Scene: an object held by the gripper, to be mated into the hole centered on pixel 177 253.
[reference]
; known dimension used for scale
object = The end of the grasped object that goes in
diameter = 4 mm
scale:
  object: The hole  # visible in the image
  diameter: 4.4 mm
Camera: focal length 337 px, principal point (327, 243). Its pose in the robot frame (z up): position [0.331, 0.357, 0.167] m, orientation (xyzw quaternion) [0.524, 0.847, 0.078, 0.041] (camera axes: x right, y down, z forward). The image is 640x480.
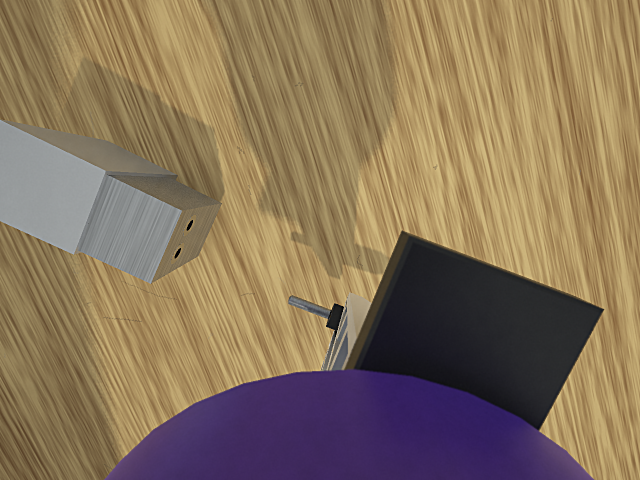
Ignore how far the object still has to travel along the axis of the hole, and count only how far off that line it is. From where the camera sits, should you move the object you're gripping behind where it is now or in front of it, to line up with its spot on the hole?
In front

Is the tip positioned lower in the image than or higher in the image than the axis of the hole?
Higher

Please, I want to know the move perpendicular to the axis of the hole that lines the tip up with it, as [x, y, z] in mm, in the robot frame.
[0.5, 0.0, 5.0]

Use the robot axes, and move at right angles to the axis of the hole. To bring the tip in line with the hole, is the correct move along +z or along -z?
+z

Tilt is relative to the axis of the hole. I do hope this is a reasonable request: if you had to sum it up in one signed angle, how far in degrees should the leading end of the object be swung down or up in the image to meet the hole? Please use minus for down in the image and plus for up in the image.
+4°

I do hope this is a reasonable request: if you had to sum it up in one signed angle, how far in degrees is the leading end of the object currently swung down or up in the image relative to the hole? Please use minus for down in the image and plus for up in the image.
-4°

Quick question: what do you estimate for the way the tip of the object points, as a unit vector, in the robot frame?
[0.11, -0.99, -0.08]

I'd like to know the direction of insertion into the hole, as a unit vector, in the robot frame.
[0.00, -1.00, 0.00]

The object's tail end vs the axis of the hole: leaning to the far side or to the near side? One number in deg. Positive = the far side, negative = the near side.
-6

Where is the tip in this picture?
(288, 299)

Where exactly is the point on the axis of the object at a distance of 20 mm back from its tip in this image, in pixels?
(335, 316)

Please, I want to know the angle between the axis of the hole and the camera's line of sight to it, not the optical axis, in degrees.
74 deg

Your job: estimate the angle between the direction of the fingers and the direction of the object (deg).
90 deg

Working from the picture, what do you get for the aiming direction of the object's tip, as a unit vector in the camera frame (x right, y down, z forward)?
[-0.93, -0.36, 0.00]

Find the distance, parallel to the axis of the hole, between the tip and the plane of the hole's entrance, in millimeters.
45.8 mm

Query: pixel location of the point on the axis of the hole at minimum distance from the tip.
(286, 304)

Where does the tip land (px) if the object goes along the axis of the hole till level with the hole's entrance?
(183, 249)
